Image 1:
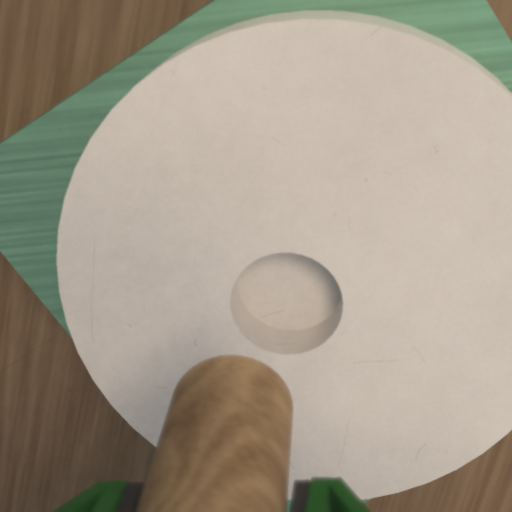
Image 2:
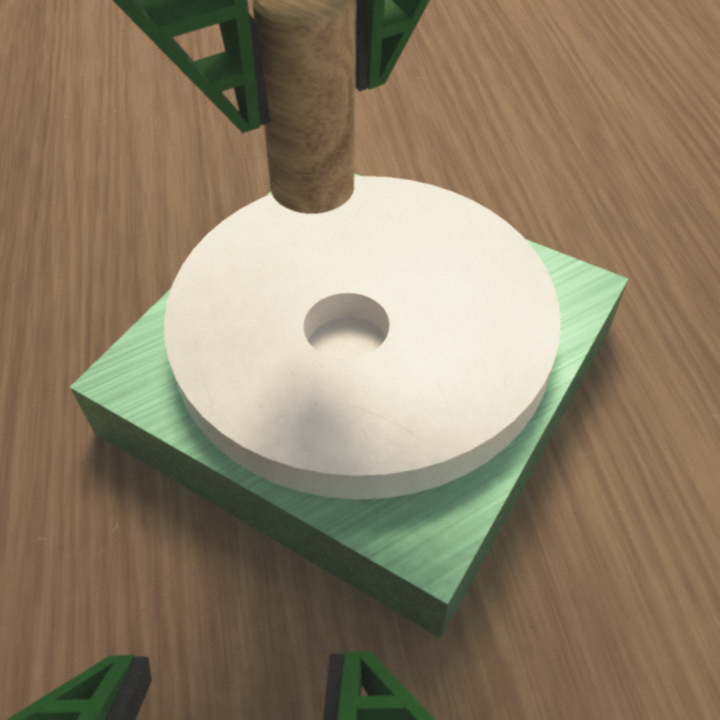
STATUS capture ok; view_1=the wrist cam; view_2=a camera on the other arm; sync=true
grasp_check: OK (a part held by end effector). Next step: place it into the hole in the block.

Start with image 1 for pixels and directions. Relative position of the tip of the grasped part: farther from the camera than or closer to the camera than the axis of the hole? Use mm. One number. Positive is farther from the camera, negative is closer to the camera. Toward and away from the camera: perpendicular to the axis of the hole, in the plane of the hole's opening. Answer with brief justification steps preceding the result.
Image 1: tip at x=232, y=406, hole at x=286, y=304
Image 2: tip at x=312, y=189, hole at x=346, y=324
Let g be the gap along the axis, d the offset away from image 1's camera, and s the offset to the right in image 1
s ≈ -5.3 mm
In image 1 it looks 16.0 mm out along the axis: 0.46 g + 0.89 d + 0.03 s = 16.0
In image 2 it looks 29.2 mm out along the axis: 0.65 g - 0.75 d + 0.14 s = 29.2
Solving: g = 42.0 mm, d = -3.5 mm
Answer: -3.5

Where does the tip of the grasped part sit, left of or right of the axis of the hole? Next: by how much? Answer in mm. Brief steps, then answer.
Tip at x=232, y=406, hole at x=286, y=304
Gap along the axis ≈ 42.1 mm
Pushed straight in, it lands at x=263, y=282
Its miss has a component of 27.2 px left
Scale that way ≈ 5.14 px/mm
Offset = 27.2 / 5.14 = 5.3 mm
Answer: 5.3 mm left

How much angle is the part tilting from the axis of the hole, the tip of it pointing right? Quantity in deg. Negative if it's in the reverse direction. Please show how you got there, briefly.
Tip at x=232, y=406
20 mm back along its center line: x=216, y=493
If it were straight, that would be at x=210, y=495
The difference has a component of 5.5 px right
At about 7.91 px/mm, that's 5.5 / 7.91 = 0.7 mm
Its rear end leans asin(0.7 / 20) = 2° that way, so its tip points left
Answer: -2
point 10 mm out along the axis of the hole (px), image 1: x=282, y=329
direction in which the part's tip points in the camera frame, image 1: [-0.03, -0.27, 0.96]
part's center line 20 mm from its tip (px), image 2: x=308, y=106
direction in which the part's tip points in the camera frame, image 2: [-0.01, 0.64, 0.77]
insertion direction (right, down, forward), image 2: [0.02, 0.61, 0.79]
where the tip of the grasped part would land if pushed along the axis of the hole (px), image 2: x=323, y=318

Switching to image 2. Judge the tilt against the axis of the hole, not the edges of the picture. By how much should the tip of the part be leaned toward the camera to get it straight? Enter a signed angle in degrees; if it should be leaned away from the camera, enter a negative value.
-2°

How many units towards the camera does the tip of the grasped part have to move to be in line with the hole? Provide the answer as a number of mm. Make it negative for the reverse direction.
2.7
